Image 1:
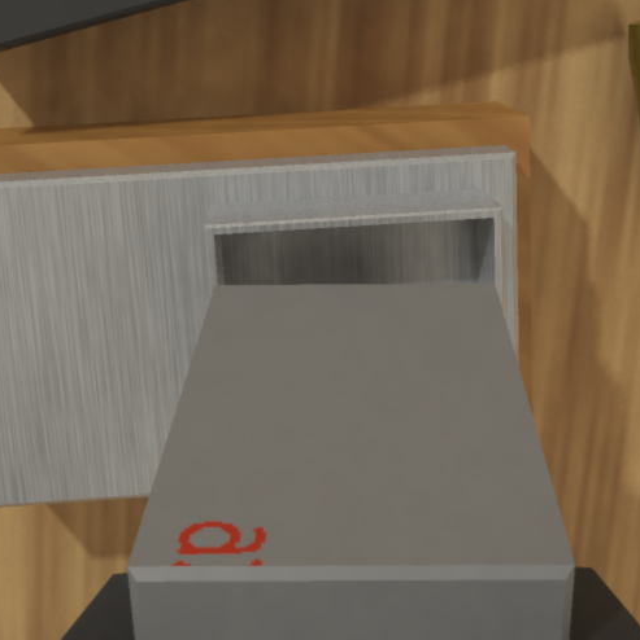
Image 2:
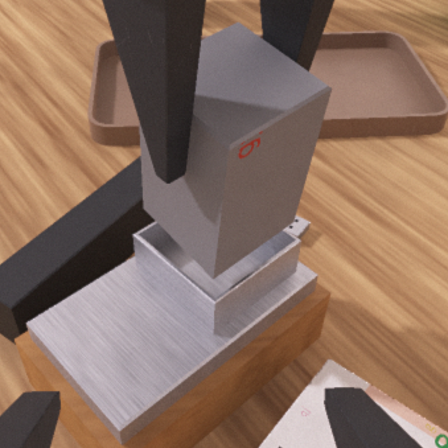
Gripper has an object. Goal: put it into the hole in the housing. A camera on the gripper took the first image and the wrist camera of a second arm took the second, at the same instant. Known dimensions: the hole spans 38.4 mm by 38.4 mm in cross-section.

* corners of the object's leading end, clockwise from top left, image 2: (146, 210), (222, 164), (289, 223), (213, 277)
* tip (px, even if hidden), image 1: (356, 403)
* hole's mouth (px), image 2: (216, 236)
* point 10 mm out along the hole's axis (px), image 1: (367, 383)
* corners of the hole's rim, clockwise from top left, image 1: (213, 234), (494, 217), (499, 475), (234, 495)
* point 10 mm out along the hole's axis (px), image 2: (217, 215)
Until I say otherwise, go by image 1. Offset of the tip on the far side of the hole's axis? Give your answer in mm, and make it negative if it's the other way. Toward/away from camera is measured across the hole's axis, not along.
1.7
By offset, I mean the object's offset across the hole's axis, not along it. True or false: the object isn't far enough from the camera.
False
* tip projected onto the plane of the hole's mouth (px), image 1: (350, 374)
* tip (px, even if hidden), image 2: (218, 216)
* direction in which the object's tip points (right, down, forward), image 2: [-0.04, 0.60, 0.80]
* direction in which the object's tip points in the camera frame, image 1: [0.00, -0.38, 0.93]
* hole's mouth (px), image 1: (361, 359)
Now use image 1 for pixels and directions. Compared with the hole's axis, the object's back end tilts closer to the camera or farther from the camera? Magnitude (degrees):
8° farther
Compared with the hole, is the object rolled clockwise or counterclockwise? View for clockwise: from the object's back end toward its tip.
clockwise
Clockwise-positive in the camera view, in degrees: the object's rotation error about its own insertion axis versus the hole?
2°
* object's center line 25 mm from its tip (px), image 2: (224, 164)
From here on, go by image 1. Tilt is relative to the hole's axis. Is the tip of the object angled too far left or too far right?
Too far right
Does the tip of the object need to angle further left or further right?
Further left
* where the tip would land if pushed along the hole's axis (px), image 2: (217, 242)
